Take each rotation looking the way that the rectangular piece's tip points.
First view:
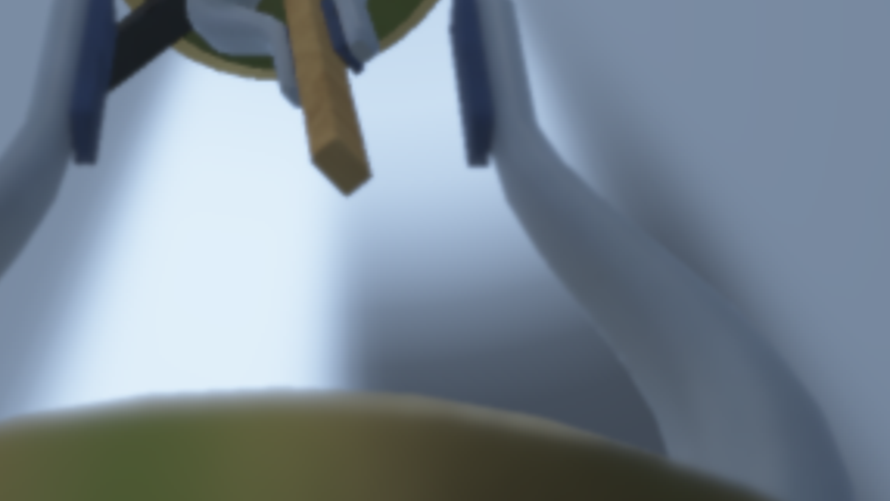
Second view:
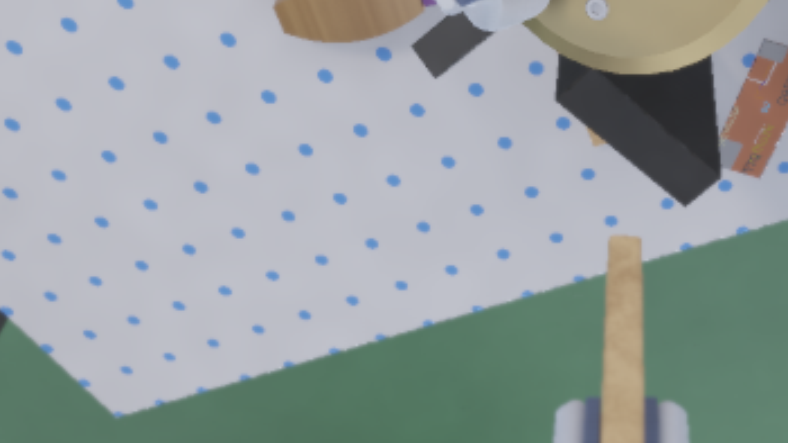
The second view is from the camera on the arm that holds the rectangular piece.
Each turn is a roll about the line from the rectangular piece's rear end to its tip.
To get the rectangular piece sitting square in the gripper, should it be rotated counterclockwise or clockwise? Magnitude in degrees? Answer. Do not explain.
3 degrees counterclockwise
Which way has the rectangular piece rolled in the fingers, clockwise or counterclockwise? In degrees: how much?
3 degrees clockwise
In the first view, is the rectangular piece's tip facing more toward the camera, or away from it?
toward
